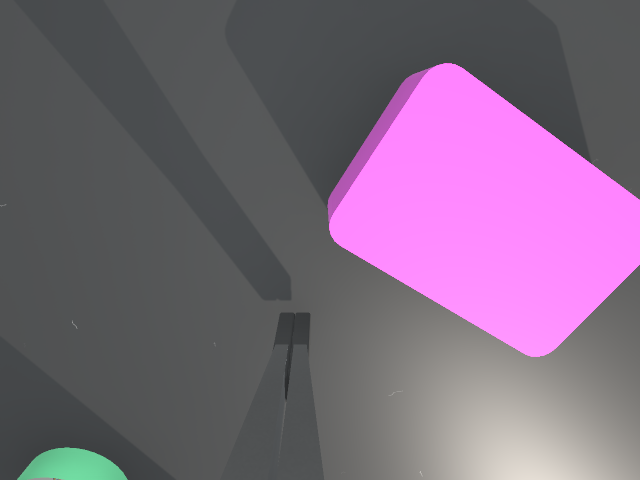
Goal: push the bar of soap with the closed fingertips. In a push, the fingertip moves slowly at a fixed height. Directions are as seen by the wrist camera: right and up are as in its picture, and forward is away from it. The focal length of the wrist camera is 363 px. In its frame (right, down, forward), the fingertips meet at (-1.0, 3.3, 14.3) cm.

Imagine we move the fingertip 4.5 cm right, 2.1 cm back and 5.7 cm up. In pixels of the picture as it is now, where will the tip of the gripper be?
(424, 169)

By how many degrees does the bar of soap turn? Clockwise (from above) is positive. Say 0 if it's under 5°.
32

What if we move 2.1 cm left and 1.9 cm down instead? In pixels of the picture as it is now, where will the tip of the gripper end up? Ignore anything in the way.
(242, 371)
